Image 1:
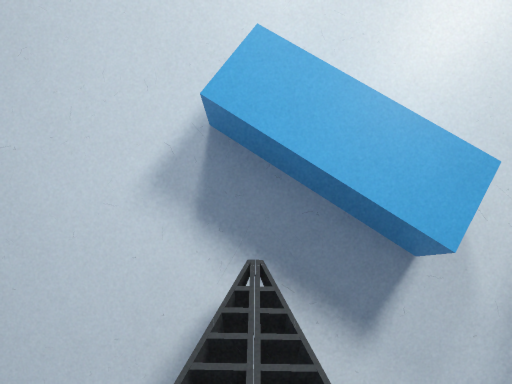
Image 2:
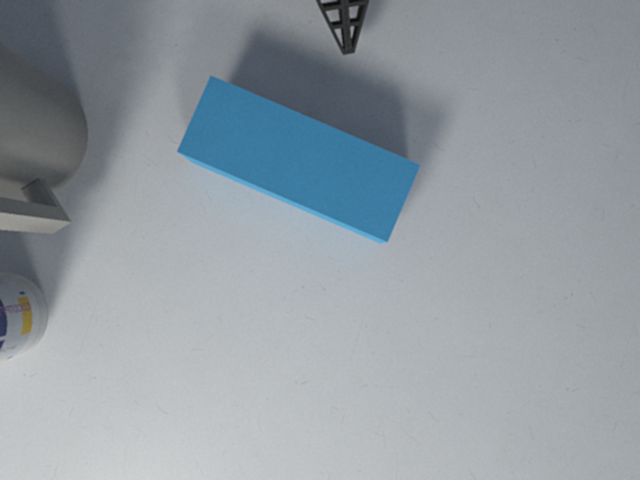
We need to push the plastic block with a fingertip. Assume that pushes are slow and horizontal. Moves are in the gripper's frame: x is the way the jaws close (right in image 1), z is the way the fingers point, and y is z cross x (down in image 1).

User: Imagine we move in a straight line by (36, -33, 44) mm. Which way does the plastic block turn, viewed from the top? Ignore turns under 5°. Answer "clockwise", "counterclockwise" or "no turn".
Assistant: no turn

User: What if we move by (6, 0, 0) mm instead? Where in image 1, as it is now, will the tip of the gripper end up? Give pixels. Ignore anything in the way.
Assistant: (268, 266)

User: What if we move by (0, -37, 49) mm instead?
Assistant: (257, 134)
